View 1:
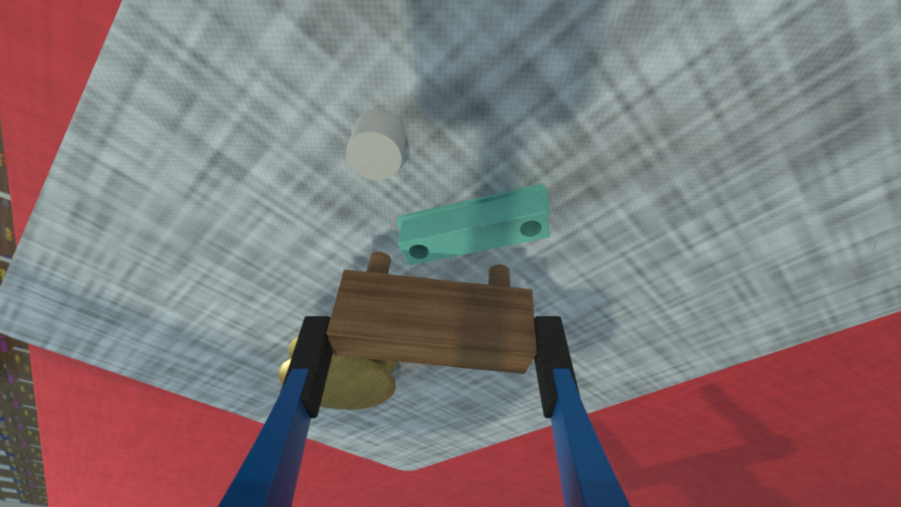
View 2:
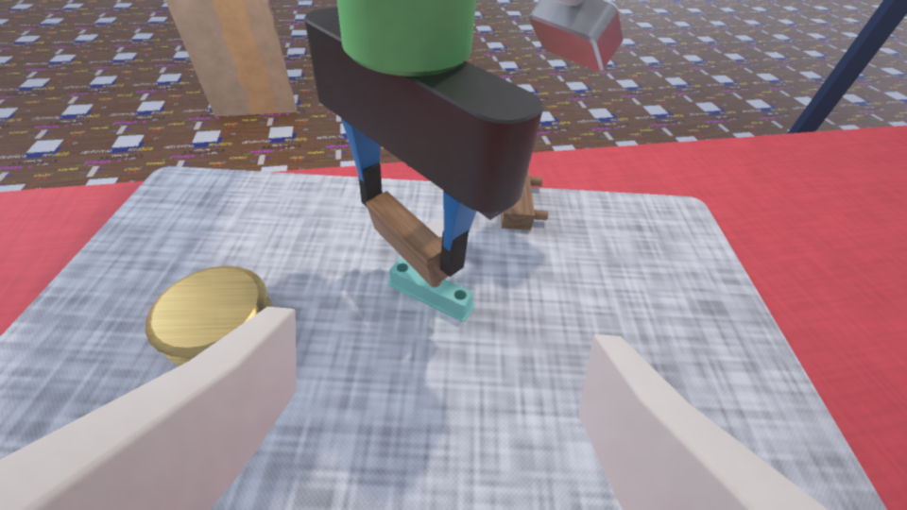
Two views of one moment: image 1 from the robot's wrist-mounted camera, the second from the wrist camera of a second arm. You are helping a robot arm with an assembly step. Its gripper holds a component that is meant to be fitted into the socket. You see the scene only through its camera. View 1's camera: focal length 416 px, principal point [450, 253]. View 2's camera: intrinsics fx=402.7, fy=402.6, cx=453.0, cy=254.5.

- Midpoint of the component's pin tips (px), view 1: [440, 263]
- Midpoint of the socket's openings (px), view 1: [473, 240]
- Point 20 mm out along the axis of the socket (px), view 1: [474, 276]
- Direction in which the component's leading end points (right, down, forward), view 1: [0.07, -0.79, 0.61]
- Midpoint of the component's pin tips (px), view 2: [414, 262]
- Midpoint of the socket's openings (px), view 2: [430, 280]
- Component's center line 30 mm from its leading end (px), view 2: [407, 232]
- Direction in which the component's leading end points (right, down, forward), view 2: [0.09, 0.64, 0.76]
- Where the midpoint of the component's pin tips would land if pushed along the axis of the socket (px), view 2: [415, 272]
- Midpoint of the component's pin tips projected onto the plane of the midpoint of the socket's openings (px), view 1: [441, 245]
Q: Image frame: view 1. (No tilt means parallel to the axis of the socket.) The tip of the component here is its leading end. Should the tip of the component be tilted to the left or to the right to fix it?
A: The tip should be tilted to the left.
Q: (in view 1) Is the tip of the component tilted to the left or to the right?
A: The tip is tilted to the right.
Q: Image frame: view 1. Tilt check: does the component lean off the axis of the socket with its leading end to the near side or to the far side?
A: Near side
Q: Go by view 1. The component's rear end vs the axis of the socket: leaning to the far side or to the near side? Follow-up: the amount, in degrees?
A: Far side, 7.1°
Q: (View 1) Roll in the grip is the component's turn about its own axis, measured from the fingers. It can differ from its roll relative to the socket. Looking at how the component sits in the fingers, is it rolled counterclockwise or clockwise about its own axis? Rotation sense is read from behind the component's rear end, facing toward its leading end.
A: Clockwise
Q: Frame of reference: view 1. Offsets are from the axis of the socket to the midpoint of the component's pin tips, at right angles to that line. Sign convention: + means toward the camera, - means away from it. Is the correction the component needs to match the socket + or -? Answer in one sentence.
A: The correction is +.
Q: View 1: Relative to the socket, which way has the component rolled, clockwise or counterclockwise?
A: Clockwise
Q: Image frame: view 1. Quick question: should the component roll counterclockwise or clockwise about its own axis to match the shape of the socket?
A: Counterclockwise
